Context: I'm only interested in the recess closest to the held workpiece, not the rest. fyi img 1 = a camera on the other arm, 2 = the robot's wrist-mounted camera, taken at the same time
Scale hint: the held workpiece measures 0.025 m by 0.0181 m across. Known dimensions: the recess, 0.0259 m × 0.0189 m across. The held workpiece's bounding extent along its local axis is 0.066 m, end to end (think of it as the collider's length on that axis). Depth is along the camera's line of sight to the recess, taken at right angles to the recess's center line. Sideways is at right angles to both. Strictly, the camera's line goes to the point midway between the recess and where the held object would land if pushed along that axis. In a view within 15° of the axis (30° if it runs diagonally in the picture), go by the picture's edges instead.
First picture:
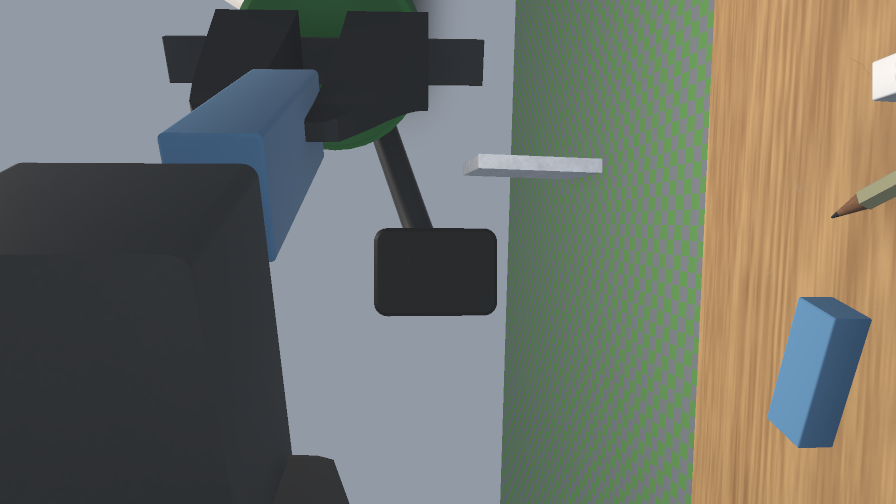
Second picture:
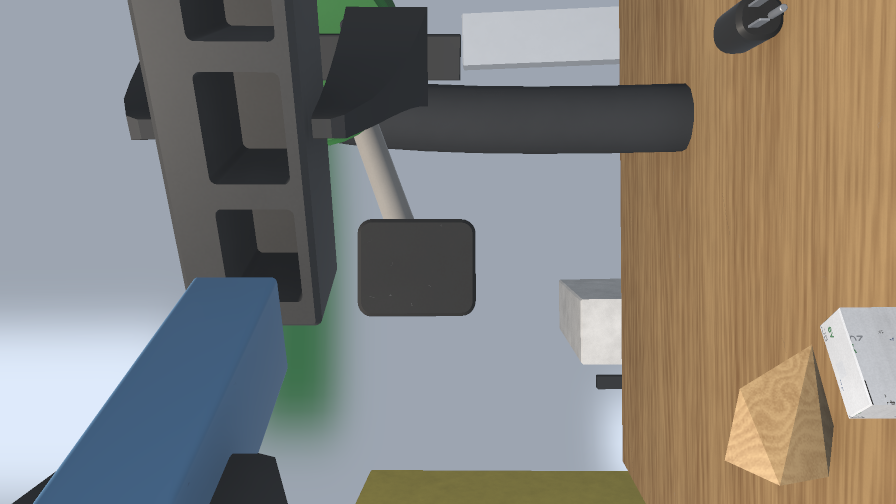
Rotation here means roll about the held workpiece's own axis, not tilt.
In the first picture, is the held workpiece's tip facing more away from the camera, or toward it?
Toward

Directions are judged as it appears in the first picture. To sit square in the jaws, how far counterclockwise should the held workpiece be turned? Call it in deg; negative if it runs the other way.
0
